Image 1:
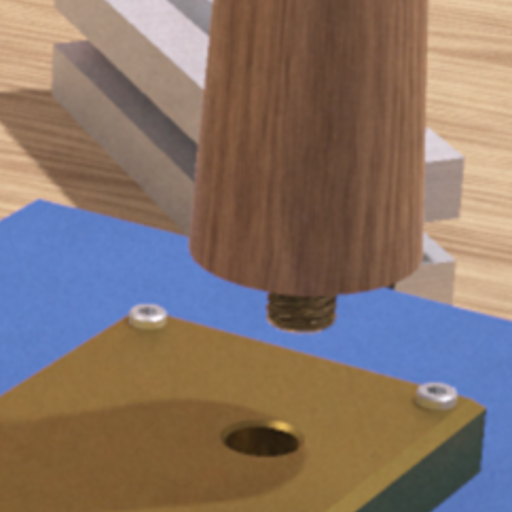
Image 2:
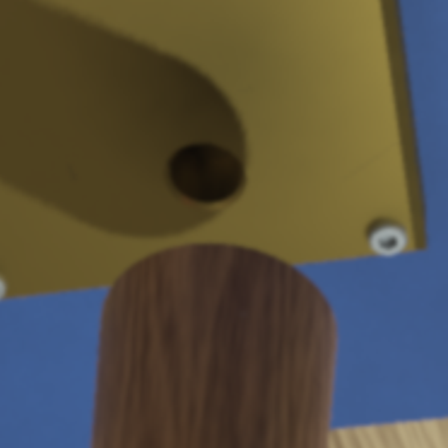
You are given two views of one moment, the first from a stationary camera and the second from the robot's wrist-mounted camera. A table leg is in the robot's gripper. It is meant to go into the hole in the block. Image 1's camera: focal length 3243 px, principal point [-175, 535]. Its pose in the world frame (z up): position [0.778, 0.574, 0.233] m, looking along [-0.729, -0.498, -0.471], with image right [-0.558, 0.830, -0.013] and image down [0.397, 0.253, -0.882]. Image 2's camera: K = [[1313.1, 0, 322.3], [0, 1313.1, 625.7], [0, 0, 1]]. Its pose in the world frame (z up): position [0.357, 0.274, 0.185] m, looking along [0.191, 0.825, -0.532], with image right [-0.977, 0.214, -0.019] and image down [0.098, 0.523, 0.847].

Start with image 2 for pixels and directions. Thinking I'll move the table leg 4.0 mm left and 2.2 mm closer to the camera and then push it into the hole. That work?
Yes. It's already straight, so go ahead.
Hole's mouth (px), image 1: [262, 438]
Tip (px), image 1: [300, 320]
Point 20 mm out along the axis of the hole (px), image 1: [269, 308]
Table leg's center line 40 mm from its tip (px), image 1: [317, 45]
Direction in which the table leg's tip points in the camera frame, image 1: [0.01, 0.88, 0.47]
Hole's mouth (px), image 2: [205, 177]
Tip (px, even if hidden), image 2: [224, 279]
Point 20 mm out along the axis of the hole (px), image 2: [195, 274]
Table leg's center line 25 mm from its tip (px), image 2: [212, 415]
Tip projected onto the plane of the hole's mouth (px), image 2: [231, 192]
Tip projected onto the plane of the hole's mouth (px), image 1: [293, 435]

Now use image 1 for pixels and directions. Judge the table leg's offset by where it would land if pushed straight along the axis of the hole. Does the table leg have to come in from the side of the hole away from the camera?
Yes

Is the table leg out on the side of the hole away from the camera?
Yes
